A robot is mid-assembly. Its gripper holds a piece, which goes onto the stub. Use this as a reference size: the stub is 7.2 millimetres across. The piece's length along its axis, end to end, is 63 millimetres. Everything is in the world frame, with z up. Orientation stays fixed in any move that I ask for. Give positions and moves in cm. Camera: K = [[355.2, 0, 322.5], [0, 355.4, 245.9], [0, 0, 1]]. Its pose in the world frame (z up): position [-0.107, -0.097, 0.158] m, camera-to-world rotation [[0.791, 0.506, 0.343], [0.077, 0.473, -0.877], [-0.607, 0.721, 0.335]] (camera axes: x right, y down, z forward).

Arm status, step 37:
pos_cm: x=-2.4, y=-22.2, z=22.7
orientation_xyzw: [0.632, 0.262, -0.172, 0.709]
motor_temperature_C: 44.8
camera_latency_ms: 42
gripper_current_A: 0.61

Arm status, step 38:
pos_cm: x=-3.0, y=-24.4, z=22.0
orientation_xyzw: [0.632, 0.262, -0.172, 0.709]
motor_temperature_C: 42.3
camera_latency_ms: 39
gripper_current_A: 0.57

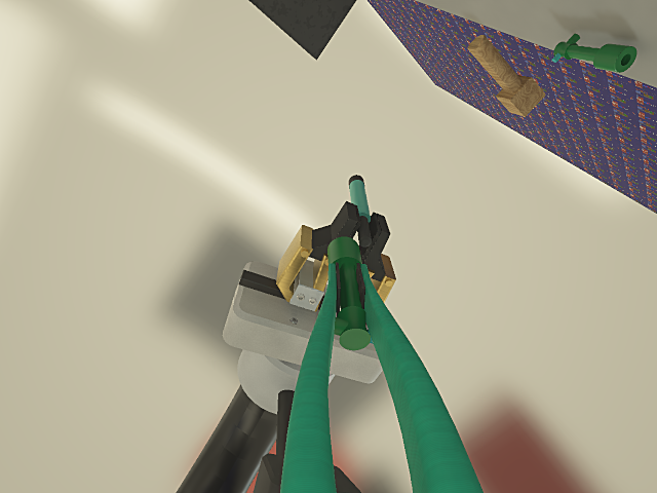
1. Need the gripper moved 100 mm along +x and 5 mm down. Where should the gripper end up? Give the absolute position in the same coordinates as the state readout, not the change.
x=7.0, y=-24.4, z=21.5
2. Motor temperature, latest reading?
42.3 C
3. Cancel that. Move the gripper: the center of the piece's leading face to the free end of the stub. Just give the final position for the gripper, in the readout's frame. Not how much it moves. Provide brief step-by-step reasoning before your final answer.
Now at x=-3.0, y=-24.4, z=22.0
Move by x=0.9, y=-0.4, z=-0.9
x: -3.0 + 0.9 = -2.1
y: -24.4 - 0.4 = -24.8
z: 22.0 - 0.9 = 21.1
=> x=-2.1, y=-24.8, z=21.1
